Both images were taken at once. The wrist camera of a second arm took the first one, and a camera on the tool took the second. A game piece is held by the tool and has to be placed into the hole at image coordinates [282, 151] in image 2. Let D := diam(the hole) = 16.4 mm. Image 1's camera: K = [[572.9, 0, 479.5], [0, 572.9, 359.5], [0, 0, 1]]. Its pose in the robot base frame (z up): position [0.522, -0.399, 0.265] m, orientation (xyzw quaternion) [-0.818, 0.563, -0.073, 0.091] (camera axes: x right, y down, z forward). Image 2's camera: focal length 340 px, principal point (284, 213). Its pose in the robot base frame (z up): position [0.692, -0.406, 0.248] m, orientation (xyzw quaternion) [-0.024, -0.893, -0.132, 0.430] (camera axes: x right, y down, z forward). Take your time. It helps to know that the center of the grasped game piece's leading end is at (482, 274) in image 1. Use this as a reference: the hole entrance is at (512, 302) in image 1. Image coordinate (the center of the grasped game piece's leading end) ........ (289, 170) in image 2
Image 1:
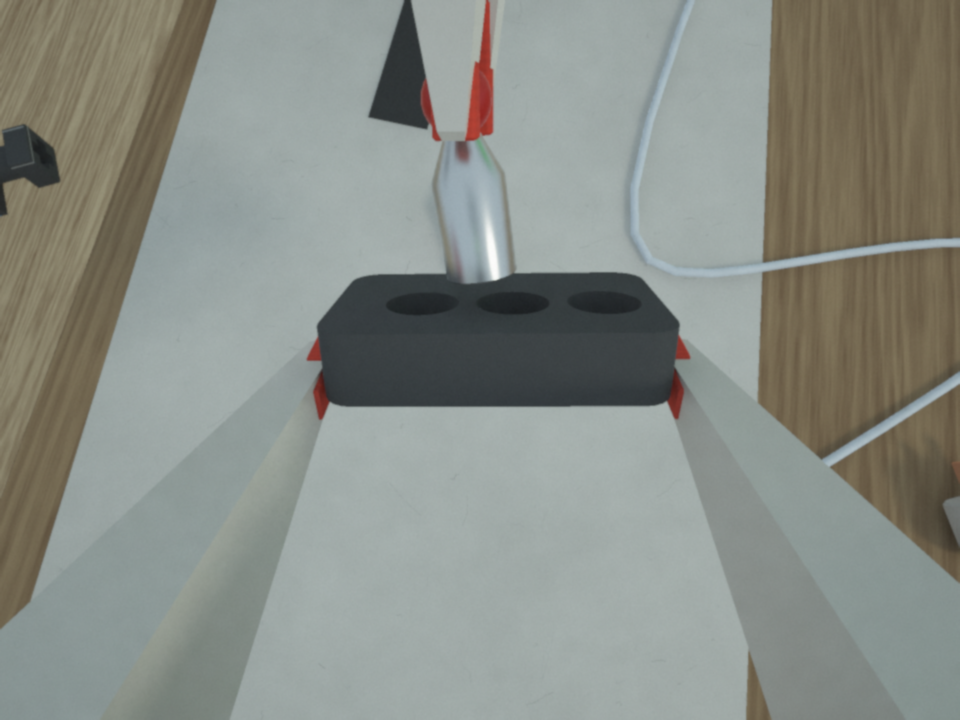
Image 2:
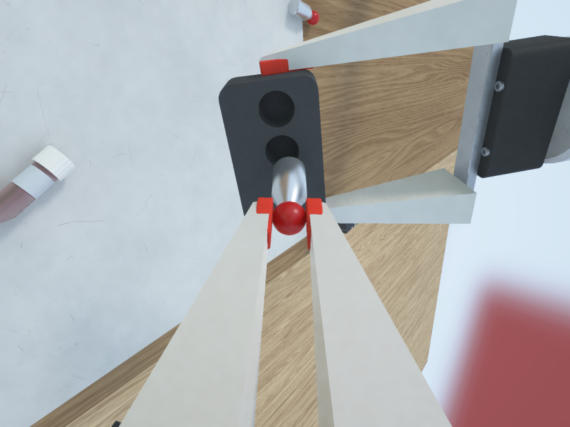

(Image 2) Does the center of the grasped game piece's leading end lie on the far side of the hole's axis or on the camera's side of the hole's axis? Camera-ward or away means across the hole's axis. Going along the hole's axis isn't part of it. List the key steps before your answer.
Image 2: leading end at (289, 170), hole at (282, 151)
Image 1: leading end at (482, 274), hole at (512, 302)
Let g be the gap along the axis, d the offset away from image 2's camera, and s the offset to the right in image 2
s ≈ 3.7 mm
In image 2 it looks 8.3 mm out along the axis: 0.38 g + 0.92 d - 0.03 s = 8.3
In image 1 it looks 5.9 mm out along the axis: 0.95 g + 0.04 d - 0.31 s = 5.9
Solving: g = 7.2 mm, d = 6.2 mm
=> Far side

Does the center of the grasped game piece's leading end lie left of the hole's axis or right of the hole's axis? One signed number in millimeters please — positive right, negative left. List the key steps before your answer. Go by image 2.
Leading end at (289, 170), hole at (282, 151)
Gap along the axis ≈ 7.1 mm
Pushed straight in, it lands at (289, 163)
Its miss has a component of 7.7 px right
Scale that way ≈ 2.07 px/mm
Offset = 7.7 / 2.07 = 3.7 mm
=> 3.7

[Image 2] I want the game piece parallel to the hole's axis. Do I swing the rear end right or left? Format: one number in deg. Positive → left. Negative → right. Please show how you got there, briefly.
Leading end at (289, 170)
30 mm back along its center line: (289, 210)
If it were straight, that would be at (288, 203)
The difference has a component of 1.0 px right
At about 2.5 px/mm, that's 1.0 / 2.5 = 0.4 mm
Its rear end leans asin(0.4 / 30) = 1° that way, so its leading end points left
=> 1

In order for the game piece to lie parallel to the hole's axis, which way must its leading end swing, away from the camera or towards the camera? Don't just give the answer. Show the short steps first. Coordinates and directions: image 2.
If it were straight, the game piece would be seen about 25° from end-on
It's seen about 33° from end-on
Its rear end leans 33 - 25 = 8° away from the camera, so its leading end points towards the camera
=> Away
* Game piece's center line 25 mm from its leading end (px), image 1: (464, 152)
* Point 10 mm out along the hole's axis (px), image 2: (281, 160)
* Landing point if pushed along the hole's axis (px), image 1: (482, 306)

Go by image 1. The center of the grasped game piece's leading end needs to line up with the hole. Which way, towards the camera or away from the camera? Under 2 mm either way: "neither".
Away

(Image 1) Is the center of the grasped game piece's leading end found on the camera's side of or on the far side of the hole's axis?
Camera's side
